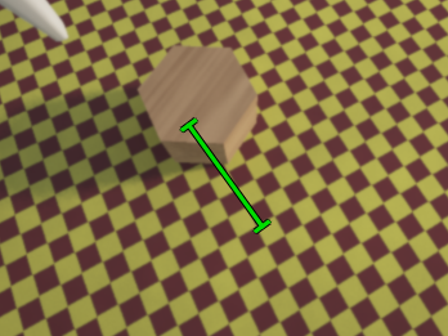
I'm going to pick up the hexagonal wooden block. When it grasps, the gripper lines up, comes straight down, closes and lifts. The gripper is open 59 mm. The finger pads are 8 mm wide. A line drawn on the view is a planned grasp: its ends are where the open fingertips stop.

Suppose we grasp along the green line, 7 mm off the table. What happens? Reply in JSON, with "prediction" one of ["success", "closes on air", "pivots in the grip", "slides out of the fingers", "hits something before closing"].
{"prediction": "hits something before closing"}
